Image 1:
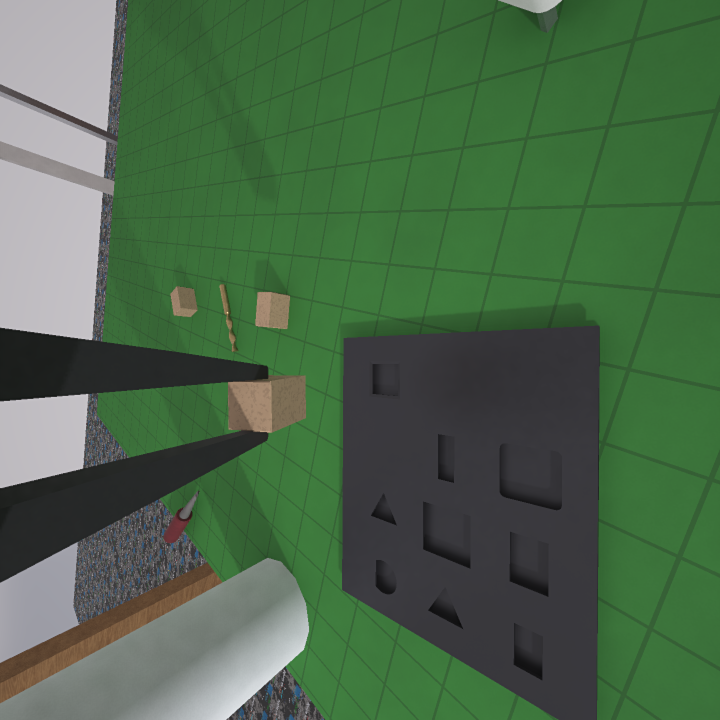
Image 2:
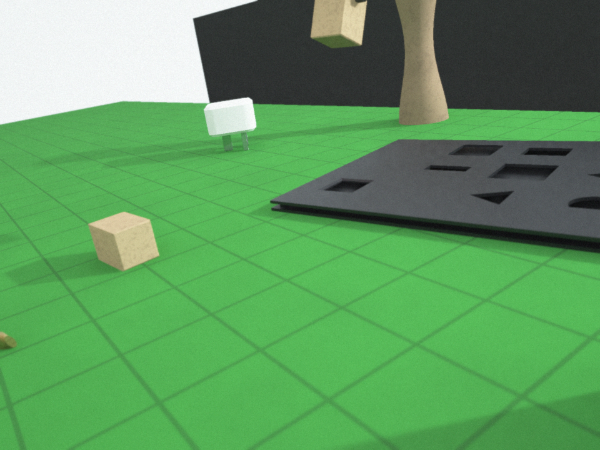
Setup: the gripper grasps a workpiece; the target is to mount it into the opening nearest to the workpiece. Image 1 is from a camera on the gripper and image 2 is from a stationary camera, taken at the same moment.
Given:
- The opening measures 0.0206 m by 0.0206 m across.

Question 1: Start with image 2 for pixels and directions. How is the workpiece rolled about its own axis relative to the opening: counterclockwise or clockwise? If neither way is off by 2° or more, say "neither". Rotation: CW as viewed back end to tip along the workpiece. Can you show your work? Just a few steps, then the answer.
Across its tip, its midline runs from (322, 43) to (350, 40)
Matched to the opening, that would run from (322, 43) to (350, 40)
So it's rolled about 0°
Answer: neither
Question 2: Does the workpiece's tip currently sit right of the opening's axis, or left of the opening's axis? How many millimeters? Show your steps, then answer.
Tip at (336, 42), opening at (346, 185)
Gap along the axis ≈ 80.2 mm
Pushed straight in, it lands at (352, 185)
Its miss has a component of 5.9 px right
Scale that way ≈ 1.7 px/mm
Offset = 5.9 / 1.7 = 3.5 mm
Answer: right, 3.5 mm
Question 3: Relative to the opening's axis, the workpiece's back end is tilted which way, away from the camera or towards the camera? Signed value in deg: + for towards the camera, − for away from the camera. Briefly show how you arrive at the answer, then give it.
If it were straight, the workpiece would be seen about 89° from end-on
It's seen about 106° from end-on
Its back end leans 106 - 89 = 17° away from the camera, so its tip points towards the camera
Answer: -17
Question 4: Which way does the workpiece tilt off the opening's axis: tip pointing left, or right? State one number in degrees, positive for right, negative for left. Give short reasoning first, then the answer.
Tip at (336, 42)
20 mm back along its center line: (340, 3)
If it were straight, that would be at (331, 1)
The difference has a component of 9.0 px right
At about 1.91 px/mm, that's 9.0 / 1.91 = 4.7 mm
Its back end leans asin(4.7 / 20) = 14° that way, so its tip points left
Answer: -14
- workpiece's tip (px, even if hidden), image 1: (287, 396)
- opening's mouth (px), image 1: (384, 379)
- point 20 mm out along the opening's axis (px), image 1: (365, 381)
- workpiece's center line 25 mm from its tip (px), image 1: (255, 404)
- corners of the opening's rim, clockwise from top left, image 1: (371, 363), (397, 364), (397, 396), (371, 394)
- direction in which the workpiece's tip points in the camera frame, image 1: [0.30, -0.02, 0.95]
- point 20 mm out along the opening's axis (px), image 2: (342, 152)
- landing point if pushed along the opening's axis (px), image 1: (384, 385)
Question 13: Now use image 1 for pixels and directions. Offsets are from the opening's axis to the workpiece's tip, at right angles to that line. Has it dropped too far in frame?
Yes
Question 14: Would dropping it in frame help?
No
